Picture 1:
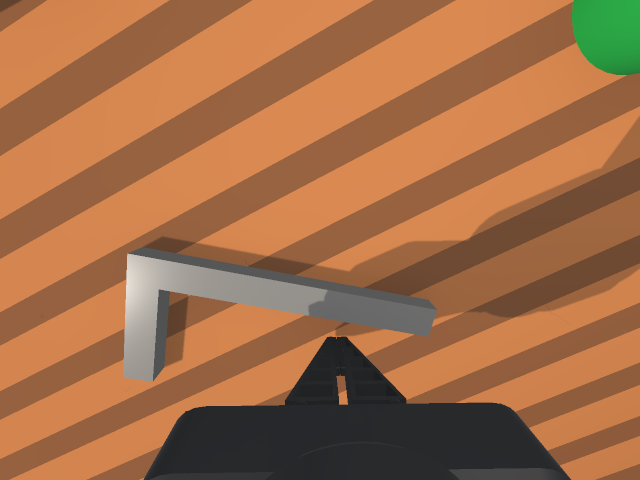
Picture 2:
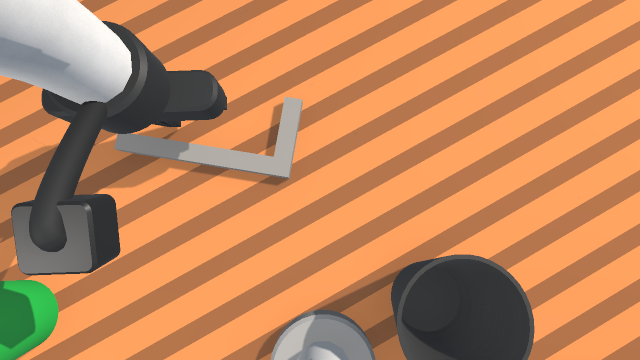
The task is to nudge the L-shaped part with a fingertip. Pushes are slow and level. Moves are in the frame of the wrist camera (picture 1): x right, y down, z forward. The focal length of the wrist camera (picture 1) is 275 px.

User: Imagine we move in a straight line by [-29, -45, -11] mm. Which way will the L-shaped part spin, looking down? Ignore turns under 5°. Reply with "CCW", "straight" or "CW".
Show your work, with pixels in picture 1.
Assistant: The push goes from [336, 340] to [284, 264].
In picture 1, it goes mostly up.
The center of mass is at [248, 302].
The push's line passes right of the center of mass.
Pushing up, right of the center of mass, turns it counterclockwise.
Answer: CCW

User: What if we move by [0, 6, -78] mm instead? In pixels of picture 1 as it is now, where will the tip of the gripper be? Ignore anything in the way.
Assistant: [352, 459]
